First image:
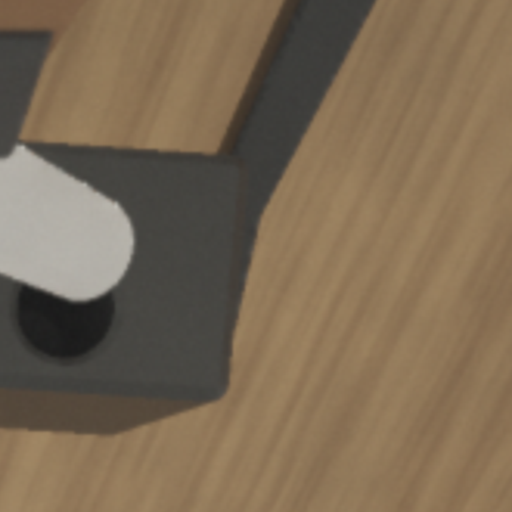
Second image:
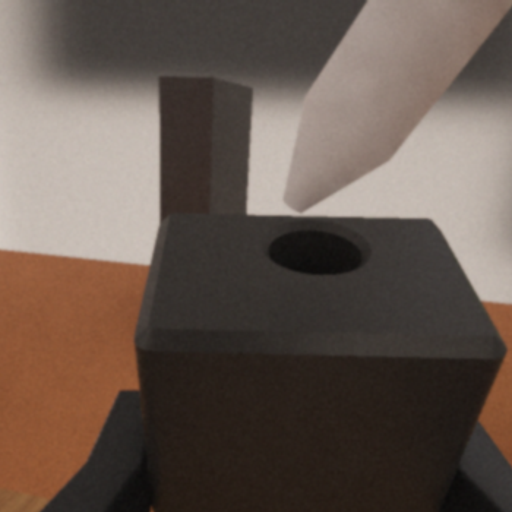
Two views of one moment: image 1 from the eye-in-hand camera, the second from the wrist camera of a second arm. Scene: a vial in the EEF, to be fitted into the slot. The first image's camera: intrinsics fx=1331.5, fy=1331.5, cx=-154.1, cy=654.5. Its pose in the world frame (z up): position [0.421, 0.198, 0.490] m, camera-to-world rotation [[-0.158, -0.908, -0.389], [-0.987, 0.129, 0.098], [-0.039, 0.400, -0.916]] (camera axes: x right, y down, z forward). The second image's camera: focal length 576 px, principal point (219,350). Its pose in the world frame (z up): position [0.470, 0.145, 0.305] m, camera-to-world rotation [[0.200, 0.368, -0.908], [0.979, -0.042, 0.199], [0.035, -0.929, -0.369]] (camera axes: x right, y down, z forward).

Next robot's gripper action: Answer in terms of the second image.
Tilt the vial's tail end 30 deg to the left and 7 deg toward the viewer, pivoting on its tip. Move the vial 4.0 mm to the right and 5.6 mm away from the viewer. Then guide it straight in.
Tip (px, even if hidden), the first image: (114,262)
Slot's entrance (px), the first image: (66,307)
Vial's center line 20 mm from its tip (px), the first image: (61,237)
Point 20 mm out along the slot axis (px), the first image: (91,282)
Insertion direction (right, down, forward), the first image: [0.00, -0.10, 1.00]
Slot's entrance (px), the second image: (315,245)
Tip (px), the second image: (292,205)
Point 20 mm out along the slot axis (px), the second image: (333,113)
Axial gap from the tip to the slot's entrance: 9.0 mm
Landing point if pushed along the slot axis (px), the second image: (287,261)
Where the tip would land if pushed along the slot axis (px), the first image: (101,274)
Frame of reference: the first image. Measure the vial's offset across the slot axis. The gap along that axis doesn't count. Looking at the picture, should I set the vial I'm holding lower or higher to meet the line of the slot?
lower
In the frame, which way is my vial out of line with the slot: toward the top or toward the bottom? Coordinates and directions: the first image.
top
